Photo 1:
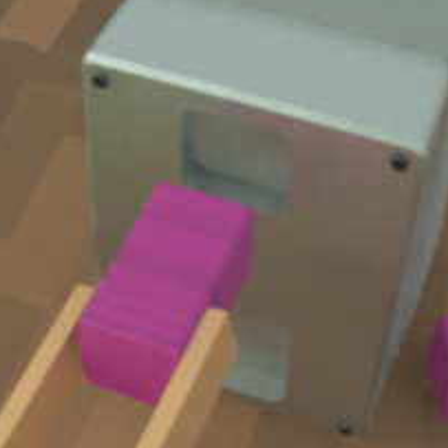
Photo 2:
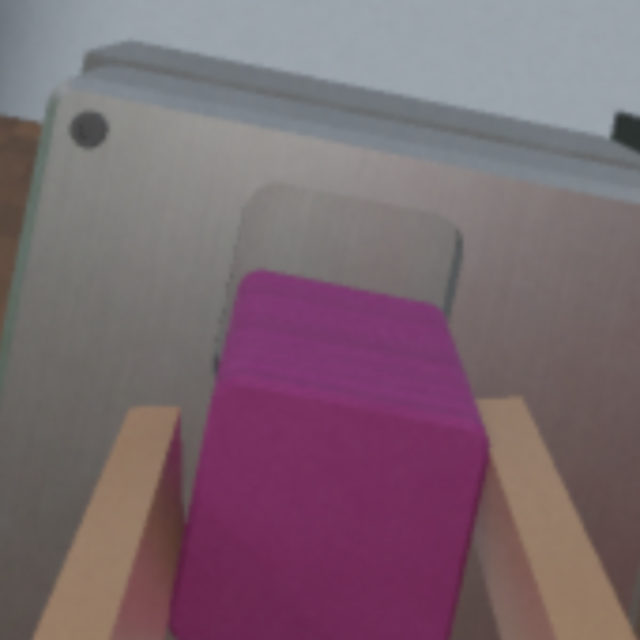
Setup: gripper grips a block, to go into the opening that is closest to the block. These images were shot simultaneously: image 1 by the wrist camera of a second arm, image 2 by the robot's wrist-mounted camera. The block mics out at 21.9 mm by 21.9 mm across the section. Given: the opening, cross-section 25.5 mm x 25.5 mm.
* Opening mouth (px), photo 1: (234, 163)
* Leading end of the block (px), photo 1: (206, 226)
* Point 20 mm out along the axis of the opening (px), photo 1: (200, 225)
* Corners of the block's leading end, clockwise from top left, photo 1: (160, 180), (253, 207), (249, 270), (162, 243)
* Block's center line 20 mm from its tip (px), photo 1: (170, 294)
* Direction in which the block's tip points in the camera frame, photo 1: [0.42, -0.68, 0.60]
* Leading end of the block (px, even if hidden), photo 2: (325, 387)
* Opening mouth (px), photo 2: (338, 307)
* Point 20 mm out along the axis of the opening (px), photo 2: (341, 349)
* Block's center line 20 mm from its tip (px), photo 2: (326, 450)
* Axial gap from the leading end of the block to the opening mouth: 15.2 mm
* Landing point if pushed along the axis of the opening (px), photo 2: (324, 351)
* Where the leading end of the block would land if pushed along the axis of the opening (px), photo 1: (231, 179)
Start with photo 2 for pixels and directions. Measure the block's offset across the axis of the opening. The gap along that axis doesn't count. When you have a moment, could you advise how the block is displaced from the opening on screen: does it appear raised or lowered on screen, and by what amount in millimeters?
Lowered, 5.1 mm
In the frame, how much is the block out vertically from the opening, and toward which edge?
5.1 mm, toward the bottom edge
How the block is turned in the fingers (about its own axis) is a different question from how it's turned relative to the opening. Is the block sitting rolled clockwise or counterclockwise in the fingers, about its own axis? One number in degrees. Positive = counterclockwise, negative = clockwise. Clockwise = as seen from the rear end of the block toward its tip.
-13
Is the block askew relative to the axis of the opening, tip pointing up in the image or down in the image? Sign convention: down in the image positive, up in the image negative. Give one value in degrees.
-1
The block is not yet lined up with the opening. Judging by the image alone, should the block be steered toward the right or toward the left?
Toward the right
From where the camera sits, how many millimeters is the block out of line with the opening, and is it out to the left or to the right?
1.6 mm, to the left
